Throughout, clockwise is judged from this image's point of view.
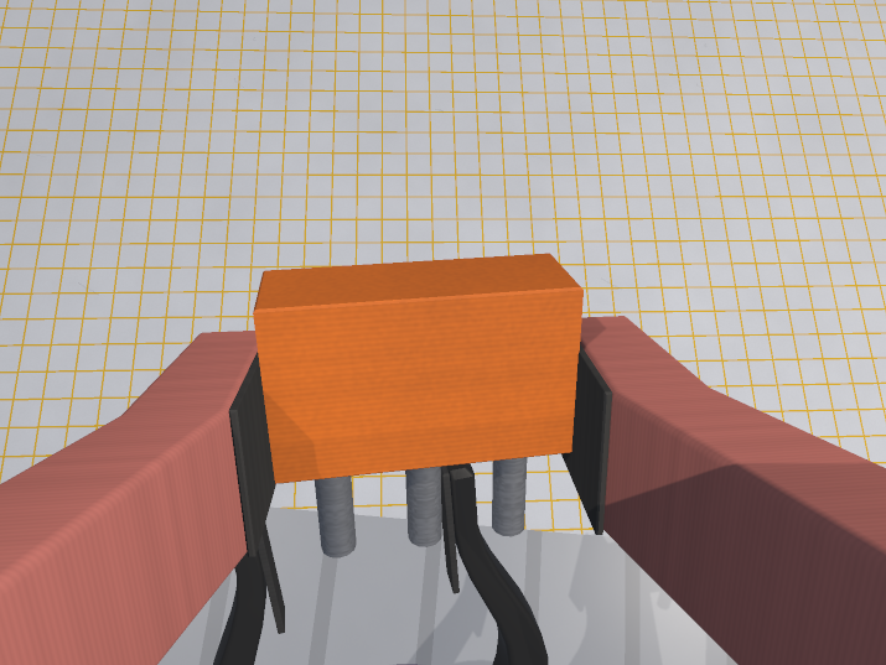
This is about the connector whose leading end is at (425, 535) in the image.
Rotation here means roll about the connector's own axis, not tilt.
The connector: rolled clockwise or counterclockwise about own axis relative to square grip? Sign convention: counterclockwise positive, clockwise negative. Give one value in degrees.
5
